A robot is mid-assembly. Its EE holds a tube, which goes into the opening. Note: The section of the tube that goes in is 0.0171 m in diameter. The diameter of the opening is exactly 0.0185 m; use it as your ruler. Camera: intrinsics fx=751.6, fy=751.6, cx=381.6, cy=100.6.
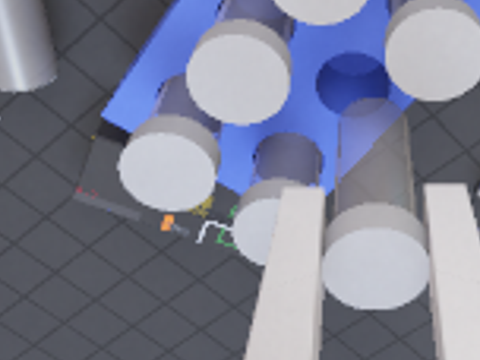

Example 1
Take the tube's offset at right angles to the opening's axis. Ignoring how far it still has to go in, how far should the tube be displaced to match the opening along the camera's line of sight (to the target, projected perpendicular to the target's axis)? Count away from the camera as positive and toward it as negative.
-9 mm
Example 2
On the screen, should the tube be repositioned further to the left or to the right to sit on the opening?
It should be repositioned further to the left.
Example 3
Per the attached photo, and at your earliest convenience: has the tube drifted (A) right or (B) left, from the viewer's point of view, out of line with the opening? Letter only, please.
A
